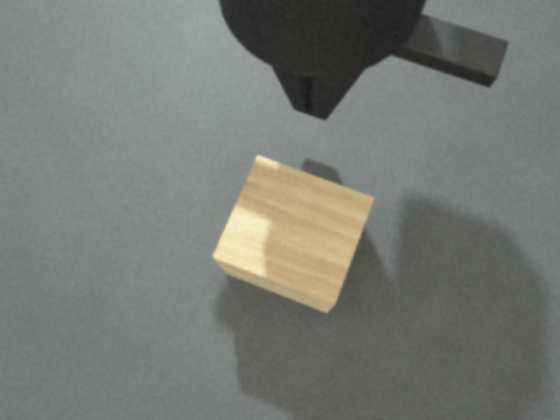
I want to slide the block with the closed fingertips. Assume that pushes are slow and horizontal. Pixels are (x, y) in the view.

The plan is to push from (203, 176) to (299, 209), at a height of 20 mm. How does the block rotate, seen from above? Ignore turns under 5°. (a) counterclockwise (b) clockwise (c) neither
b
